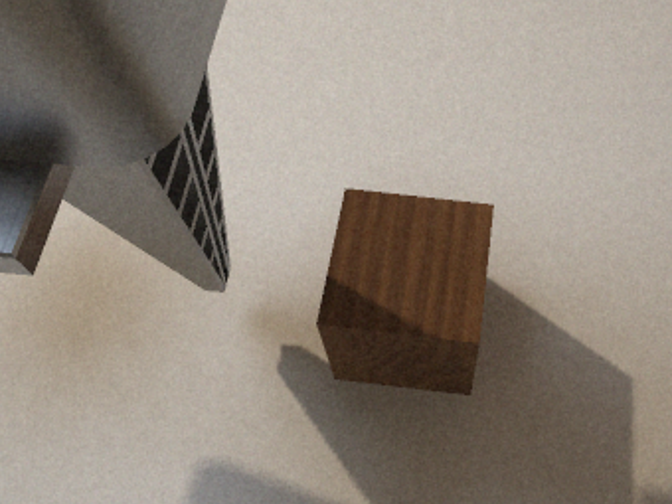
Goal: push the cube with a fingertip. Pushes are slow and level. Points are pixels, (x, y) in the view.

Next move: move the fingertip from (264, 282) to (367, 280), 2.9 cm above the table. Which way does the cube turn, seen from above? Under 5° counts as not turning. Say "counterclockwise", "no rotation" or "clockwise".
no rotation
